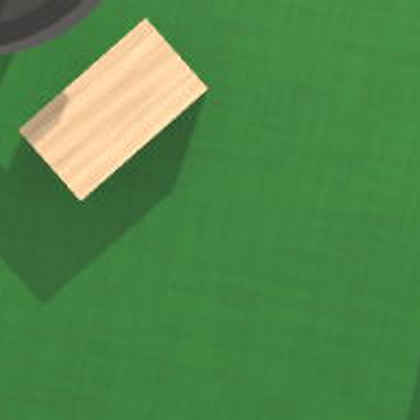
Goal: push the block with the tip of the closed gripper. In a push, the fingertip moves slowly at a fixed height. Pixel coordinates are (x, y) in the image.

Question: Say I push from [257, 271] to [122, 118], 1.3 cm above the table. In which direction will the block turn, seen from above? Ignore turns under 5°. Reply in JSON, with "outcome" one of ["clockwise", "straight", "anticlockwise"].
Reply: {"outcome": "straight"}
